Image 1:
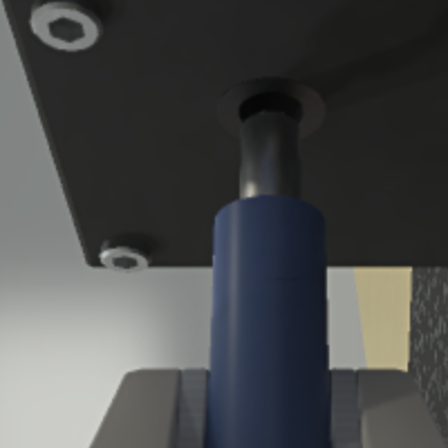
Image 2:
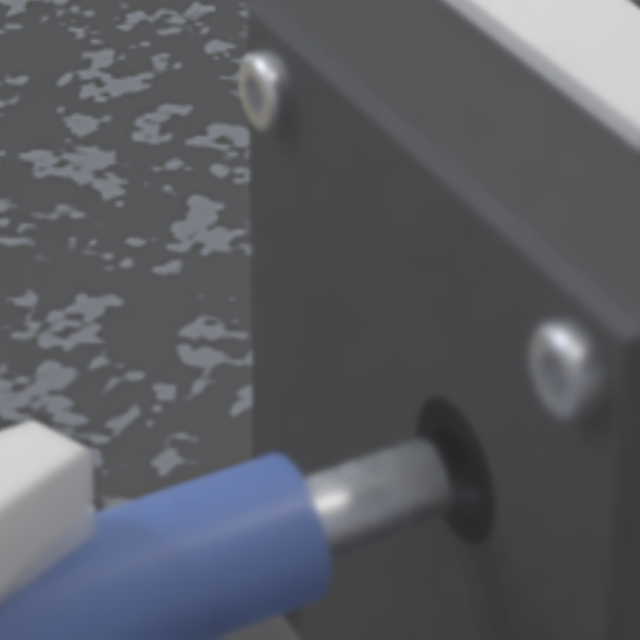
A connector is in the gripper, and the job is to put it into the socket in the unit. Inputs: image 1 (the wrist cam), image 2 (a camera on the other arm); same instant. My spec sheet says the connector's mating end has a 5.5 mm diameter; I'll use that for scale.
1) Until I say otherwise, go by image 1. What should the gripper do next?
It's lined up and straight, so push it straight in.

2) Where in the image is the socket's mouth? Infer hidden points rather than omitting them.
(271, 112)

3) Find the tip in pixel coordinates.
(270, 122)

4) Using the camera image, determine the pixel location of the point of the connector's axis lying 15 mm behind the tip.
(269, 264)

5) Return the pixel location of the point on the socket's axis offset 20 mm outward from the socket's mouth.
(271, 303)

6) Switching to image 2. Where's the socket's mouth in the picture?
(455, 470)

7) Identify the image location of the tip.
(439, 475)

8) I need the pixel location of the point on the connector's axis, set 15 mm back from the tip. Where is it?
(238, 547)

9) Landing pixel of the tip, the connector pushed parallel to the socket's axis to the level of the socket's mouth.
(455, 469)

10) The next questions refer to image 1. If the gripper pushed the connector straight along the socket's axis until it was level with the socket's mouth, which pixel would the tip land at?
(270, 112)
